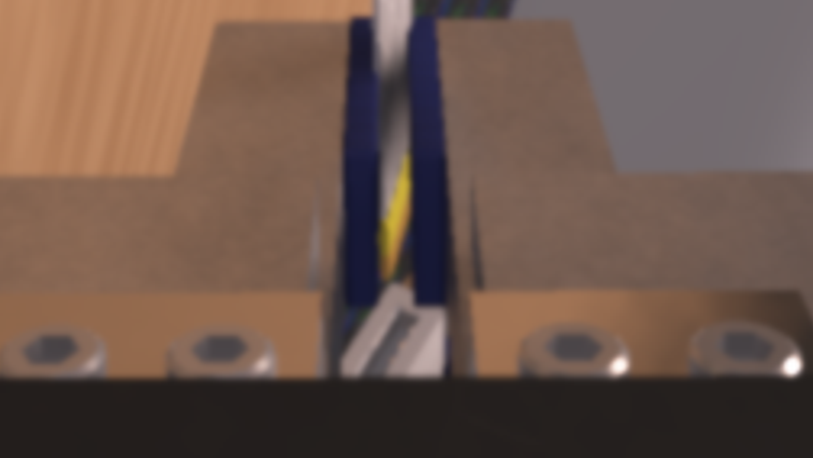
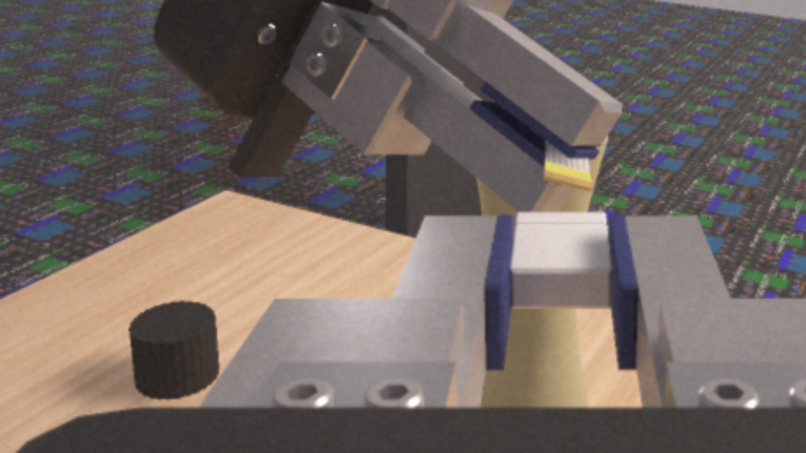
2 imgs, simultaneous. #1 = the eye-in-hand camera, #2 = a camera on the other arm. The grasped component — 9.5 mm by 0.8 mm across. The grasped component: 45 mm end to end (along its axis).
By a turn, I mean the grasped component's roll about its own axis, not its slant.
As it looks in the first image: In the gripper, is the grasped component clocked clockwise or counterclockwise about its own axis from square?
clockwise
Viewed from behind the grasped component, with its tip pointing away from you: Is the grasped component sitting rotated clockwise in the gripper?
yes
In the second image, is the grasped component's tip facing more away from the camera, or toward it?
toward
